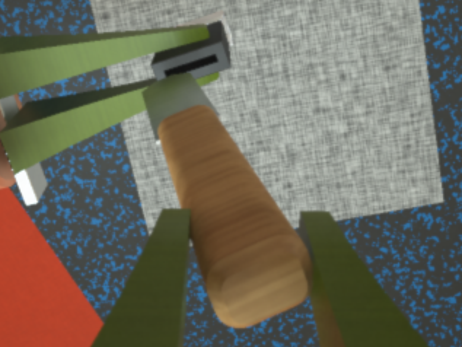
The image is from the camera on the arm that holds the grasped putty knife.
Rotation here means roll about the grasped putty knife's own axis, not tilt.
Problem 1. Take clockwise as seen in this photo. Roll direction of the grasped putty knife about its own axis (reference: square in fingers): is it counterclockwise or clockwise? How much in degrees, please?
20.9 deg counterclockwise
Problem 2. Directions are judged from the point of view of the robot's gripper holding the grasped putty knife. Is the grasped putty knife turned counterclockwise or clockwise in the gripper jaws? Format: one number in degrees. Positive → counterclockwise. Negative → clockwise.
20.9
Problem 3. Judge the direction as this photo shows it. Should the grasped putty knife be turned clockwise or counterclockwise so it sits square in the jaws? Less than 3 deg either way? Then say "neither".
clockwise
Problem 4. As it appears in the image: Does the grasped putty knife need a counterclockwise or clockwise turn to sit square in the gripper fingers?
clockwise
